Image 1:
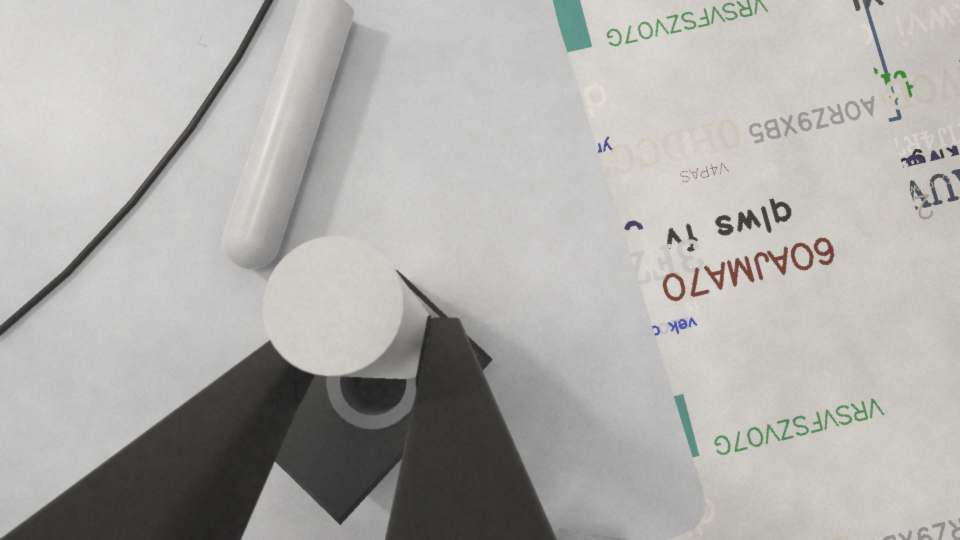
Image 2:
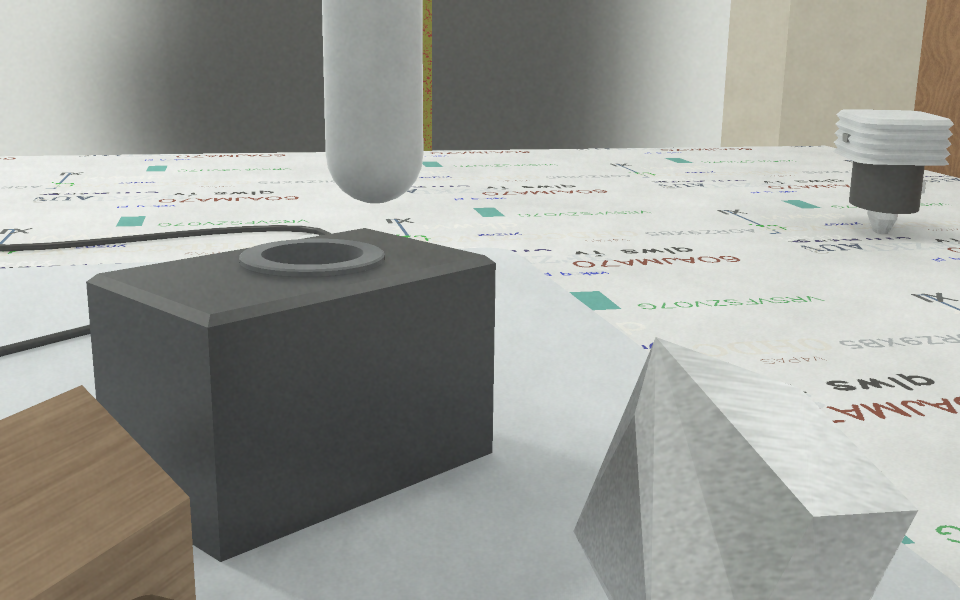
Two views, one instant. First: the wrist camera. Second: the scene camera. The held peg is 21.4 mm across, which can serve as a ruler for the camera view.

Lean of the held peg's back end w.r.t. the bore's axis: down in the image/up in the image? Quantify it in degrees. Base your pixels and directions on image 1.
4° up
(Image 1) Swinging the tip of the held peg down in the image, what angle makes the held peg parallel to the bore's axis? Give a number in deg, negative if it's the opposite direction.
-4
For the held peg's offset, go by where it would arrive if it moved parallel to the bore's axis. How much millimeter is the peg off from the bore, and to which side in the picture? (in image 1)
12 mm to the right
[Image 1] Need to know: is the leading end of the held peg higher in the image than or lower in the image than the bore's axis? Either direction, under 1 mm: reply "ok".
higher
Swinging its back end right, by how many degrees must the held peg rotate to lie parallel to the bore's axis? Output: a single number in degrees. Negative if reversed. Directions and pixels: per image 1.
1
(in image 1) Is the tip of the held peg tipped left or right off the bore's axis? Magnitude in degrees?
1° right
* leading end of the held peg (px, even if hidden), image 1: (408, 344)
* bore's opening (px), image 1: (373, 381)
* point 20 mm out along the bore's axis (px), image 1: (363, 386)
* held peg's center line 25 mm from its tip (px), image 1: (399, 339)
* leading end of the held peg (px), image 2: (375, 202)
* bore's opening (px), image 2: (312, 253)
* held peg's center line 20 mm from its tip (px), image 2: (374, 111)
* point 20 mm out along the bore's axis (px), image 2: (310, 159)
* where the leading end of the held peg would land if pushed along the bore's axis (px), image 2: (375, 242)
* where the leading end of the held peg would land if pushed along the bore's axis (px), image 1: (410, 344)
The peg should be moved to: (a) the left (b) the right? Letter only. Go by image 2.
a
